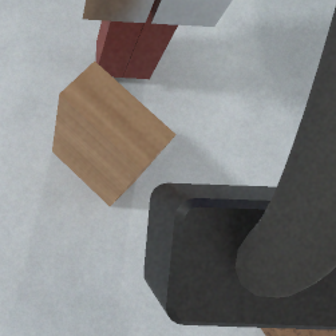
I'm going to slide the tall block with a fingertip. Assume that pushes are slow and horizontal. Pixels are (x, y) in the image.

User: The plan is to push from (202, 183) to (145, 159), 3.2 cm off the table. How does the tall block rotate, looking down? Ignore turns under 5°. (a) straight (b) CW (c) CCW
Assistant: a
